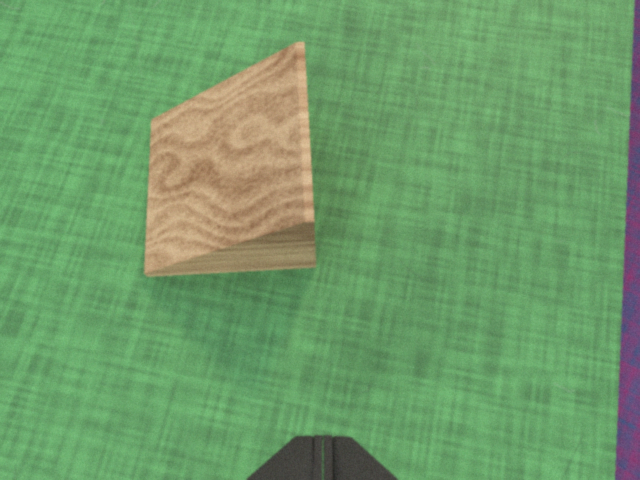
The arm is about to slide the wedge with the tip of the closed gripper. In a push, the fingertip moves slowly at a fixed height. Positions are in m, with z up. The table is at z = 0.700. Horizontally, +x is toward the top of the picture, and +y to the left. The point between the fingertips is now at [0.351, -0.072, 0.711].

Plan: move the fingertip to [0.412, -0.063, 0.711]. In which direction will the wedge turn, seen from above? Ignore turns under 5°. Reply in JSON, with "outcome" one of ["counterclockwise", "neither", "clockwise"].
{"outcome": "counterclockwise"}

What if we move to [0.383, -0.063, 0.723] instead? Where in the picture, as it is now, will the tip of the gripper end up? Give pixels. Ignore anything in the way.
[283, 289]

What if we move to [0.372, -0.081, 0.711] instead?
[359, 349]
